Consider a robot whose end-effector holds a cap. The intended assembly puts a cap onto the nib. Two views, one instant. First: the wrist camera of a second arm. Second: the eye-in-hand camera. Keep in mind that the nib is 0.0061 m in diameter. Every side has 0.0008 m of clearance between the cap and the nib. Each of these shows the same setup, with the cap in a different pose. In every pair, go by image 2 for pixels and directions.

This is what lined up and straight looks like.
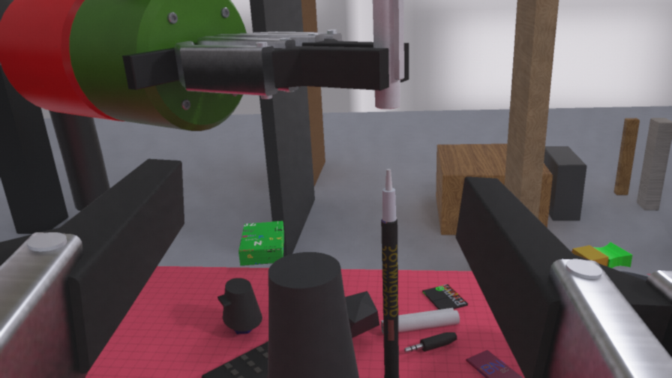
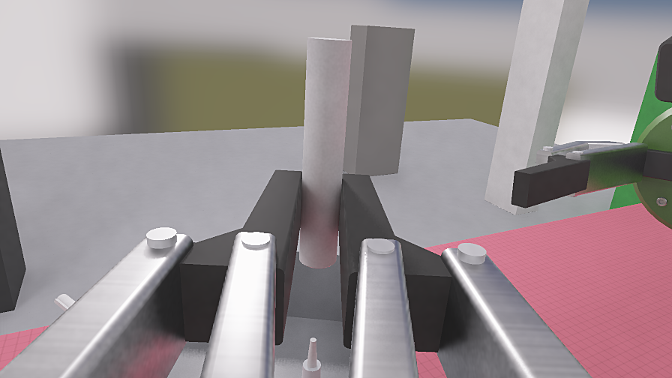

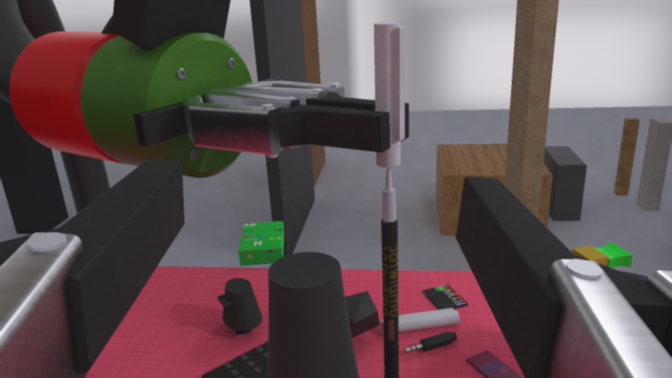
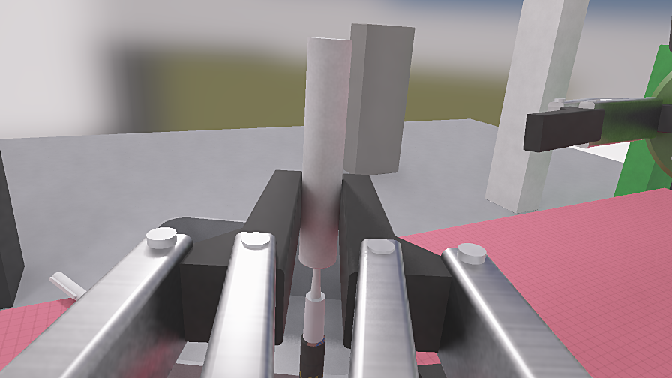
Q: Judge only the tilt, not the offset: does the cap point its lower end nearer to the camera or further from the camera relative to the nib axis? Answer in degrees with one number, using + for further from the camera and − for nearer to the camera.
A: 0

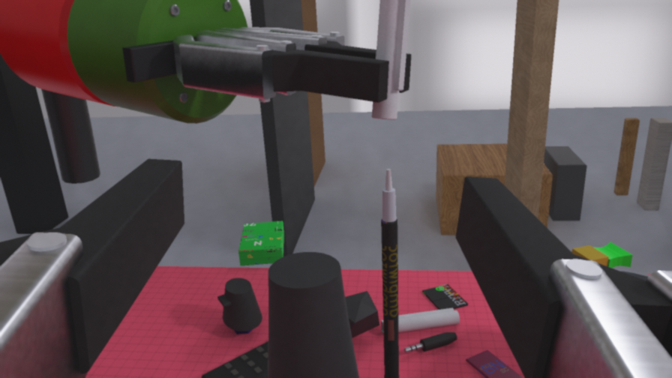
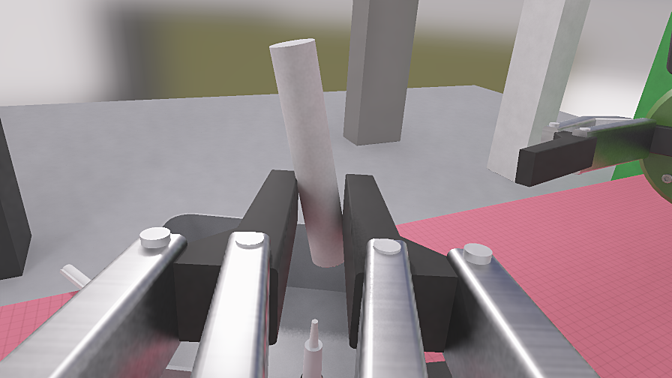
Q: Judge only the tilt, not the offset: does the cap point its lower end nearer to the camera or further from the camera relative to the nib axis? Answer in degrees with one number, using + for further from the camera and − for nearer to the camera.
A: 1
